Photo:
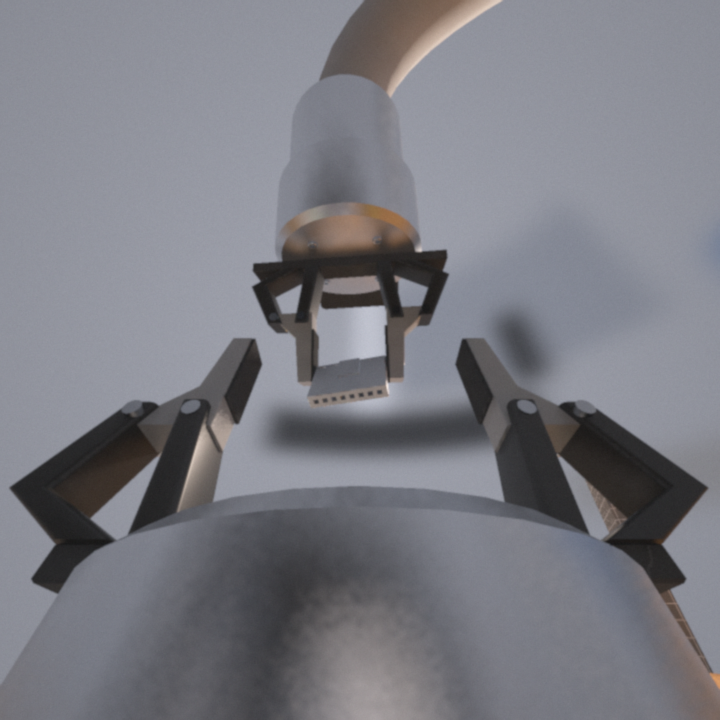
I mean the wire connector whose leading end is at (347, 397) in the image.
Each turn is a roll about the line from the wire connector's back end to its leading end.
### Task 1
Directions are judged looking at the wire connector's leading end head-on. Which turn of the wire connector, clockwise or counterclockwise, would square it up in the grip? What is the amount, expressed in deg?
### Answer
clockwise, 8°
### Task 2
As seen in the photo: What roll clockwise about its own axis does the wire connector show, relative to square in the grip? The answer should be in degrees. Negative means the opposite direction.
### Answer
-8
